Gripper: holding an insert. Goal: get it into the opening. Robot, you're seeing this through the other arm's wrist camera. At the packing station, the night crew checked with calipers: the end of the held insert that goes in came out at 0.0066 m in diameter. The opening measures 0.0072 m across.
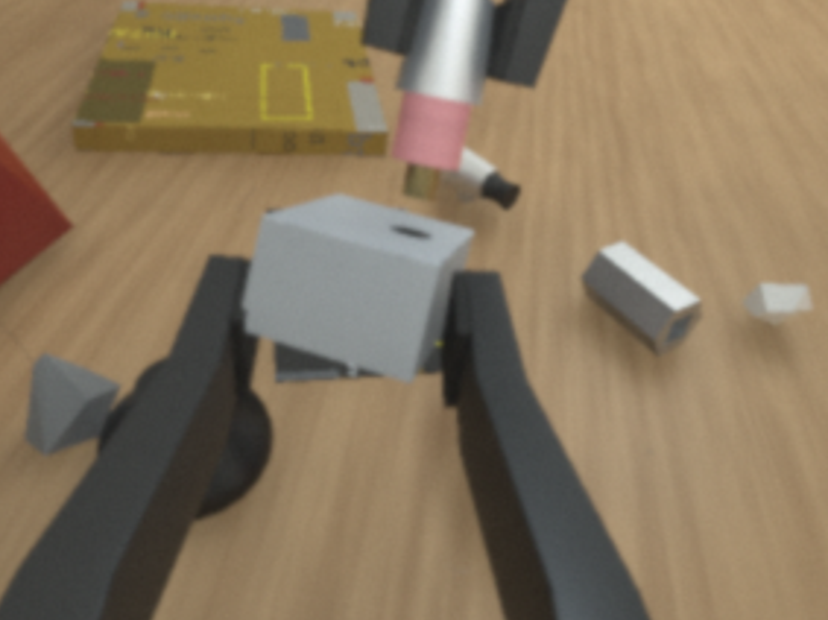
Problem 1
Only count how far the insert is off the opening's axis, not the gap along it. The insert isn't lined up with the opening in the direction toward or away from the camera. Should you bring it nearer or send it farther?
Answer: Nearer

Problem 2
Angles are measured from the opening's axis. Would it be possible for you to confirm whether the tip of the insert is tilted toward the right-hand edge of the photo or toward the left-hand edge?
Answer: It is tilted toward the right-hand edge.

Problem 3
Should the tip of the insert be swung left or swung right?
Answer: It should be swung left.

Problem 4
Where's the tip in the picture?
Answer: (418, 197)

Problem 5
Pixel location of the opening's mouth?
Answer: (411, 232)

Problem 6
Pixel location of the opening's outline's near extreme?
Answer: (410, 235)

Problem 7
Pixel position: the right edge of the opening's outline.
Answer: (430, 237)

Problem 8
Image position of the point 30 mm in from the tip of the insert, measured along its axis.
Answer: (449, 41)

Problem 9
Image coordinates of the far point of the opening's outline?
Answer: (411, 228)

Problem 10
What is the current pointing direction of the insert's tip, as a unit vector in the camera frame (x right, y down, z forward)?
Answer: [-0.19, 0.98, 0.10]

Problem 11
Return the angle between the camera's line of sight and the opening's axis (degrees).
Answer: 80°

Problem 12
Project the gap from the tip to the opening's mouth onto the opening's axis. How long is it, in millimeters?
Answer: 4.6 mm

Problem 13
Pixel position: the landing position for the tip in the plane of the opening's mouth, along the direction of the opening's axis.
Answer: (412, 220)
